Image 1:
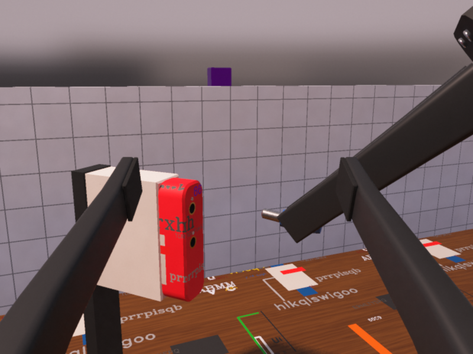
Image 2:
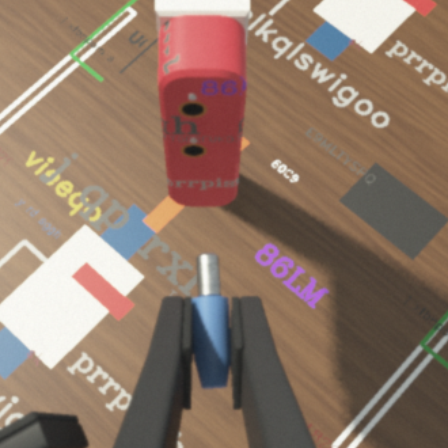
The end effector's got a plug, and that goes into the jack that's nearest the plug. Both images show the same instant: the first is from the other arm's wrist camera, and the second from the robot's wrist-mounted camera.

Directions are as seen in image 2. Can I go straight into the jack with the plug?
Not yet. Tilt the plug's back end 3.0° to the left and 7.7° toward the viewer, pivoting on its tip. Shift the plug 4 mm to the left and 2 mm away from the viewer. Then push it straight in.
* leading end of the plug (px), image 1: [262, 212]
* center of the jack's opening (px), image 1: [192, 208]
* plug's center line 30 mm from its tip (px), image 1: [318, 227]
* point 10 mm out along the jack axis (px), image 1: [207, 210]
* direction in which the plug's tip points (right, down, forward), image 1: [-0.92, -0.21, 0.33]
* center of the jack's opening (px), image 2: [192, 109]
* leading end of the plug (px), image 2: [207, 254]
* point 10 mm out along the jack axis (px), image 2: [192, 143]
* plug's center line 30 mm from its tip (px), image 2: [213, 380]
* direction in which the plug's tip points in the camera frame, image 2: [-0.05, -0.99, 0.16]
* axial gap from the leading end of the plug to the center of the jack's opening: 41 mm
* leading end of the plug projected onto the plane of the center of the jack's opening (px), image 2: [206, 104]
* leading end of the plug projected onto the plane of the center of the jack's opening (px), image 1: [195, 203]
